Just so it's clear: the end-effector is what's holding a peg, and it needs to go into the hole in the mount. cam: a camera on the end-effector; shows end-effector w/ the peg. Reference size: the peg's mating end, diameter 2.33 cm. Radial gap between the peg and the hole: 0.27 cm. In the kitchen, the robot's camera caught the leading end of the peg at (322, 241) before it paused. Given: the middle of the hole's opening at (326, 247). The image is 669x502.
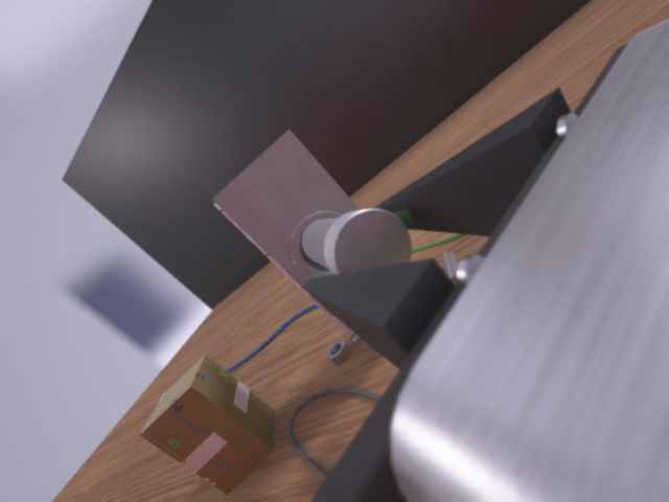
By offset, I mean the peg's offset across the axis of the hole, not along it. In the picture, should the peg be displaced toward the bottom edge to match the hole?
Yes
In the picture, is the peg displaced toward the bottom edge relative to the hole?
No
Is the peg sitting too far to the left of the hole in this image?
Yes
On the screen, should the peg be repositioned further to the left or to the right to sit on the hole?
It should be repositioned further to the right.
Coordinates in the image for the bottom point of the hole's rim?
(326, 271)
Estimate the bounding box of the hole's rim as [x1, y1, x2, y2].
[302, 222, 350, 271]
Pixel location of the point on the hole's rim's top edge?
(326, 222)
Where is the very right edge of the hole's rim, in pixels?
(350, 246)
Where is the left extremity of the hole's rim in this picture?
(302, 247)
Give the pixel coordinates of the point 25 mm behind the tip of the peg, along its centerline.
(334, 243)
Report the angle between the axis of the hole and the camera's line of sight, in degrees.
14
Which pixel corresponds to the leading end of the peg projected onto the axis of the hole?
(330, 248)
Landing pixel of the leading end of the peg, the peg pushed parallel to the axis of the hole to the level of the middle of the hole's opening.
(318, 240)
